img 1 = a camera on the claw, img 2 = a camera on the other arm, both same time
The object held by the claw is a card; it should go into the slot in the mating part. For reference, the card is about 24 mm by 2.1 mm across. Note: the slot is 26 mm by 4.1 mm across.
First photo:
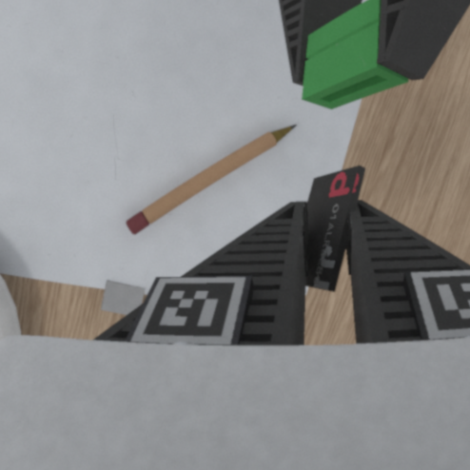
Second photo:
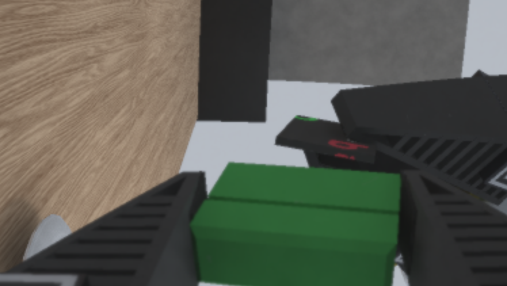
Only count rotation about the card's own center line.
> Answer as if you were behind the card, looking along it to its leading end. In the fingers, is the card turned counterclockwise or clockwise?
Clockwise

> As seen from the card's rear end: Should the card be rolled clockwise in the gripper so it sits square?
No
